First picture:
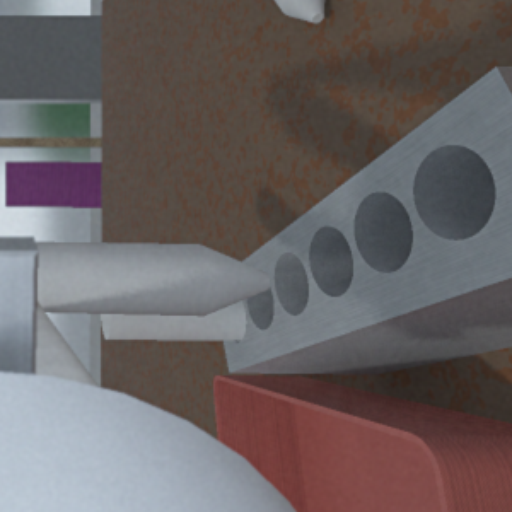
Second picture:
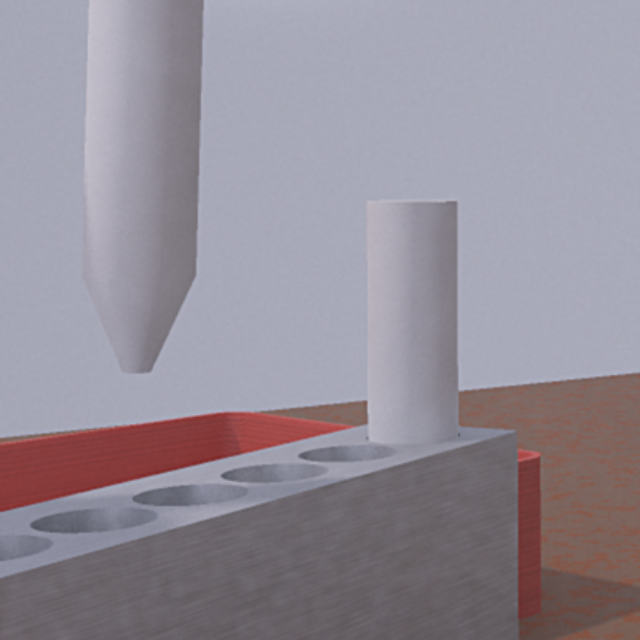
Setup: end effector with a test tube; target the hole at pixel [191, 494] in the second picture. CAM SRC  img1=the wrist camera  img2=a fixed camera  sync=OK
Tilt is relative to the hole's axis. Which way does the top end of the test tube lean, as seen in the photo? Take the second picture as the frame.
Right

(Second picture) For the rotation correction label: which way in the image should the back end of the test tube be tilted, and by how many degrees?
Left, 2°

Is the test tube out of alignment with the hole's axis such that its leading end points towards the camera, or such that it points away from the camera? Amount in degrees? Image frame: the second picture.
0°

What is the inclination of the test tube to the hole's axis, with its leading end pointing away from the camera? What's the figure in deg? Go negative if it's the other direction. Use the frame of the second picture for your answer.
0

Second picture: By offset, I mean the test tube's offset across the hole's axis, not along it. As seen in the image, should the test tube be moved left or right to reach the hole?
Right

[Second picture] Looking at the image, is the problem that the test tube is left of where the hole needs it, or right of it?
It's left of it.
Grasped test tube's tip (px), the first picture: (265, 281)
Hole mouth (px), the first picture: (329, 261)
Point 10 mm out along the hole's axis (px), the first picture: (301, 261)
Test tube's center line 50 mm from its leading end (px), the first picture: (117, 278)
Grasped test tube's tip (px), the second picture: (136, 371)
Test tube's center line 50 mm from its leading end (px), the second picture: (142, 149)
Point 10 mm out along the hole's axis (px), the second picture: (191, 450)
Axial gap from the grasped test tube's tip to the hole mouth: 28 mm
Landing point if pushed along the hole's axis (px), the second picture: (137, 497)
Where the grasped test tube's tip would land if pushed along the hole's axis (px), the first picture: (349, 281)

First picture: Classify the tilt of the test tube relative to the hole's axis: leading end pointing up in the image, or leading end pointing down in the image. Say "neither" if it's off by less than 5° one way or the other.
neither

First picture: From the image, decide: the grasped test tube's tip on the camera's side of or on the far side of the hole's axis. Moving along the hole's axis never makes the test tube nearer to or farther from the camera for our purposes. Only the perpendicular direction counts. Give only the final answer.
Camera's side

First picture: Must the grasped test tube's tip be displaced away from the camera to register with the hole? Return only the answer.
Yes
